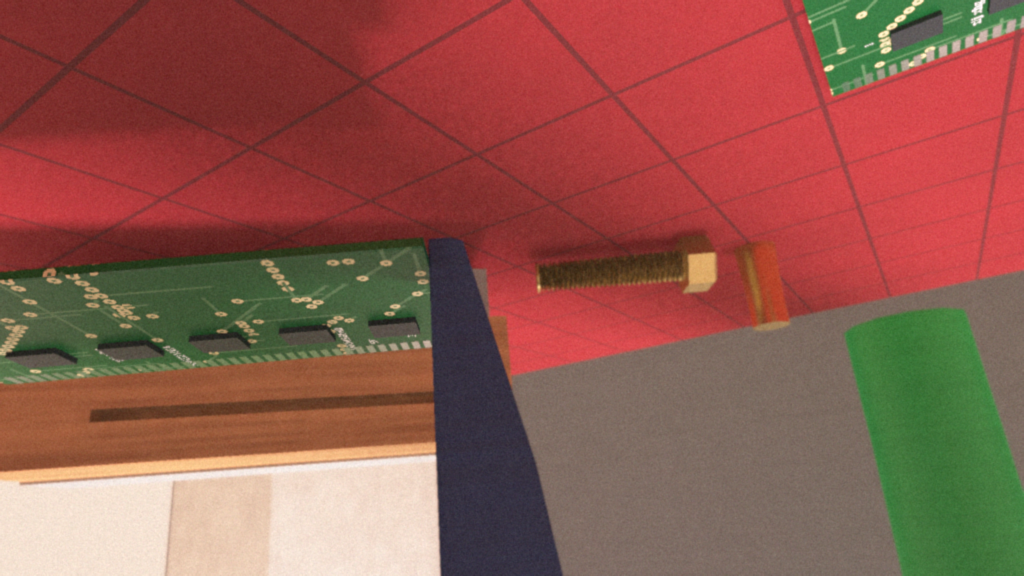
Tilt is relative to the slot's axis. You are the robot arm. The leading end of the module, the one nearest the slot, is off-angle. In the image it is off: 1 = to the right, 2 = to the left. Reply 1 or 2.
1

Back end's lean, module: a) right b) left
b

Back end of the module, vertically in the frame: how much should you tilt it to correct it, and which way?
5°, down

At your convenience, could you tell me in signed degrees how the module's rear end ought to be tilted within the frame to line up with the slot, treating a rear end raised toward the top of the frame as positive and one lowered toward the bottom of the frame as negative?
-5°

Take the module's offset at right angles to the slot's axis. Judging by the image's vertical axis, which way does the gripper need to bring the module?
Down
